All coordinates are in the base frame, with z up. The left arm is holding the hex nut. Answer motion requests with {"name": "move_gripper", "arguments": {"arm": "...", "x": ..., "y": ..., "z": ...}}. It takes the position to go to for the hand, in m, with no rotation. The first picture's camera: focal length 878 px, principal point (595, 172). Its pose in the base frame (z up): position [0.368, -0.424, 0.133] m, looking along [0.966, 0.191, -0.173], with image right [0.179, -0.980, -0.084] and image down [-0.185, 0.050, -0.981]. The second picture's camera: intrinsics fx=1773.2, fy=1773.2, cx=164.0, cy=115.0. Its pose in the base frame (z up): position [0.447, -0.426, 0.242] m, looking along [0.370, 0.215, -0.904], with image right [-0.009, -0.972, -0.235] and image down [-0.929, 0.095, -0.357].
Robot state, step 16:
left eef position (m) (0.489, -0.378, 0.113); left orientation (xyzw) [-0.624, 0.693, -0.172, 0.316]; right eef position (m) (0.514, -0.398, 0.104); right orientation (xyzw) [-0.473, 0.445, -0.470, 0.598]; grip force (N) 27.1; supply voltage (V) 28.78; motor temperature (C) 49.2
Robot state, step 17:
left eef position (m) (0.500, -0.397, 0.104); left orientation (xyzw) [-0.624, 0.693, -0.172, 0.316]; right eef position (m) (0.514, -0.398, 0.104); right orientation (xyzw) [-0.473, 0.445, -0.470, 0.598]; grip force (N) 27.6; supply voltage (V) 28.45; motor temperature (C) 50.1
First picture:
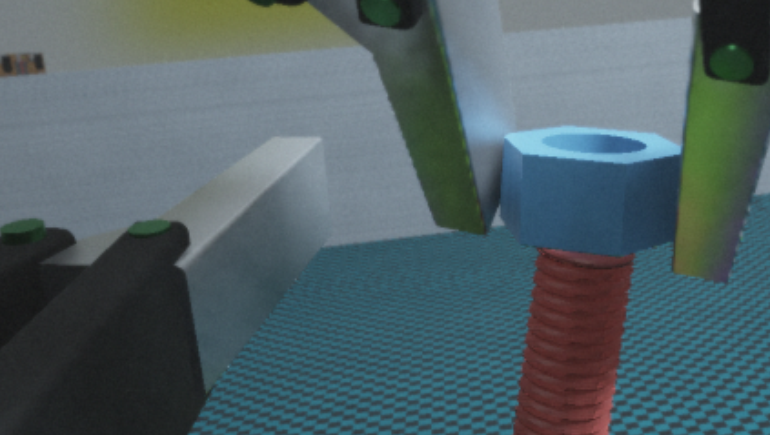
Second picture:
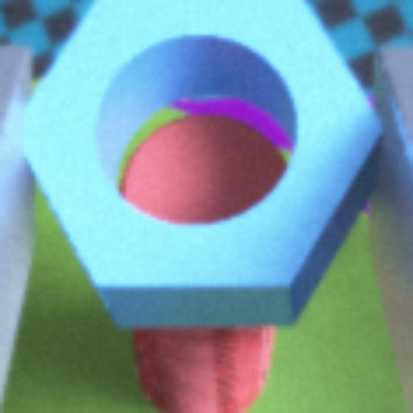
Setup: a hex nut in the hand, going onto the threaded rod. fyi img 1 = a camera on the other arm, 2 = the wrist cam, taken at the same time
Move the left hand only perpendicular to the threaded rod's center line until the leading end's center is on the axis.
{"name": "move_gripper", "arguments": {"arm": "left", "x": 0.500, "y": -0.397, "z": 0.104}}
